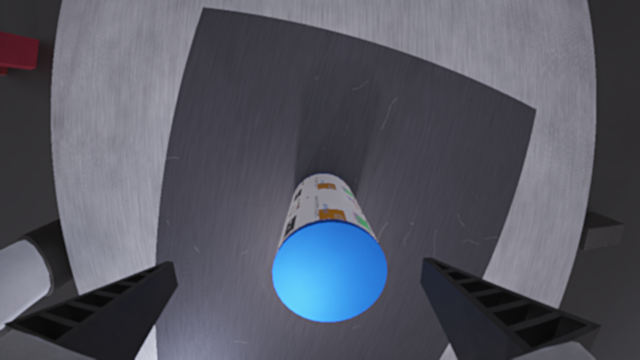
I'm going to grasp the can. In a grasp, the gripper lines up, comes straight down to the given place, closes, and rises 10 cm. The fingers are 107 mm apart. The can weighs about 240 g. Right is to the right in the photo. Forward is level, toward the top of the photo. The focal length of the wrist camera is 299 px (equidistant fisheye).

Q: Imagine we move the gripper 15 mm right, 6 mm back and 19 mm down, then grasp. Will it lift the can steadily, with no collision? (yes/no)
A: yes
